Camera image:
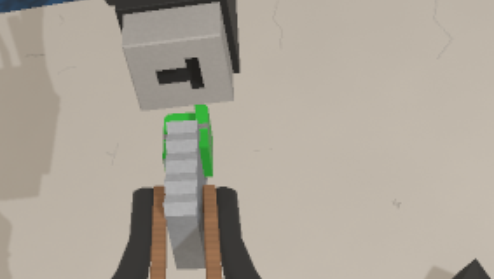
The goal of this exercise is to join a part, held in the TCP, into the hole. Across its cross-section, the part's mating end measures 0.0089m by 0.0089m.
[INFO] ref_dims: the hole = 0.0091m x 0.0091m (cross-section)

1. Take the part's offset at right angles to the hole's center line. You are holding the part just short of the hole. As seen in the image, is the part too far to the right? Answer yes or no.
Yes
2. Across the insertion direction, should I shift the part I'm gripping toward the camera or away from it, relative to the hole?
I should shift it toward the camera.
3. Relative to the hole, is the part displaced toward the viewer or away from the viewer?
Away from the viewer
